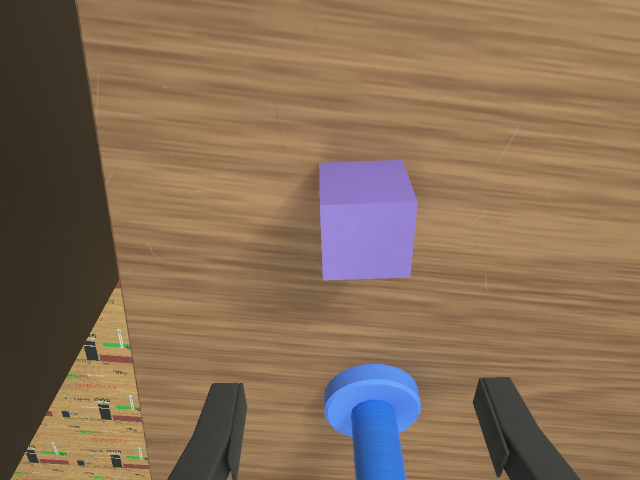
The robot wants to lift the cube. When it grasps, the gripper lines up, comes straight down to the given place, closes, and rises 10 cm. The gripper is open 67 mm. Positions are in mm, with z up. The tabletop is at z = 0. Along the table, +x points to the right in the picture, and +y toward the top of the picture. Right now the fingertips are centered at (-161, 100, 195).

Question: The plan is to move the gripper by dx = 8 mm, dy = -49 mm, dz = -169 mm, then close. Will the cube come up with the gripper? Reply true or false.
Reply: false
